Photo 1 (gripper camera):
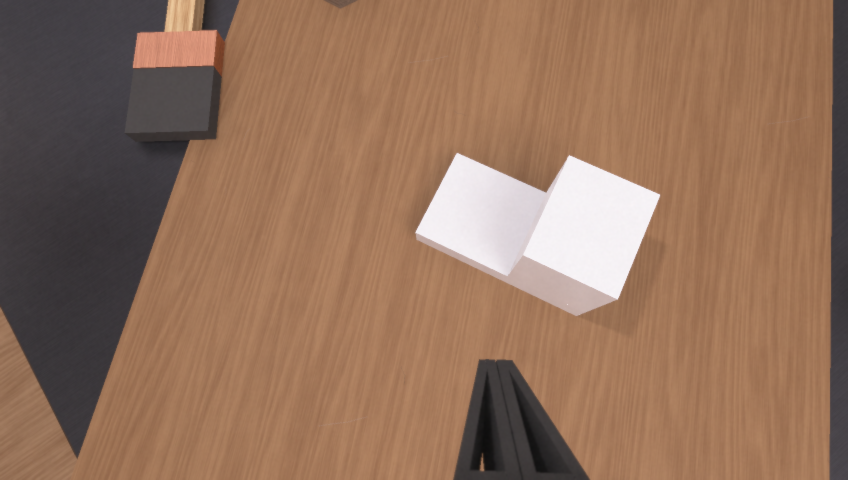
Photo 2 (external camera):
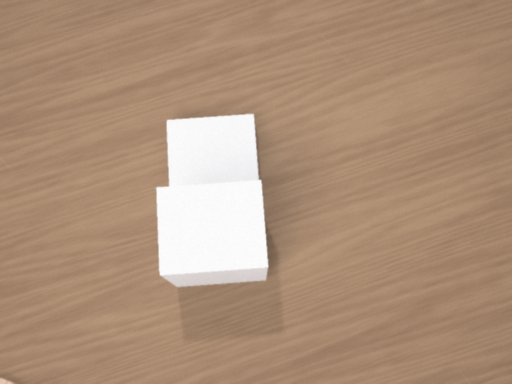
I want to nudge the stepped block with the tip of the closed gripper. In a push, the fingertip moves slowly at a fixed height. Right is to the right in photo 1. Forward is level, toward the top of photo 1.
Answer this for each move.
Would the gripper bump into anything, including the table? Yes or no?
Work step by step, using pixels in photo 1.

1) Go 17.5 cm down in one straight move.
Path of the gripper's tip: (493, 400) to (455, 382)
Height above the table: 20.0 cm to 2.5 cm
Nothing is in the way.
Answer: No
